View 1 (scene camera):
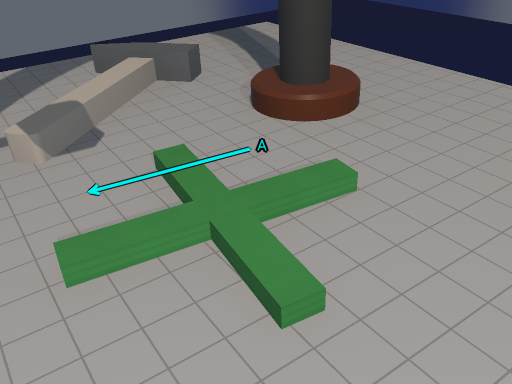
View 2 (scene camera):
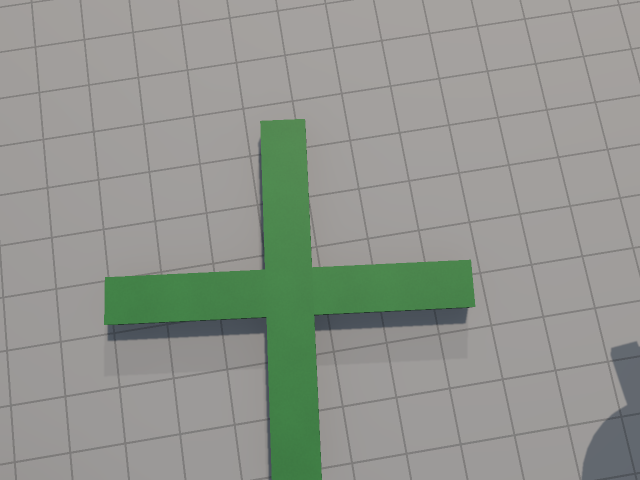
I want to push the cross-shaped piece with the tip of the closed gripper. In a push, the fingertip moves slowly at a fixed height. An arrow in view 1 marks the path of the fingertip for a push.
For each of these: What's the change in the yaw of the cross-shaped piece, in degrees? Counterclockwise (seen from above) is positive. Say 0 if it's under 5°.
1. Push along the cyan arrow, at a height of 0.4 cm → 42
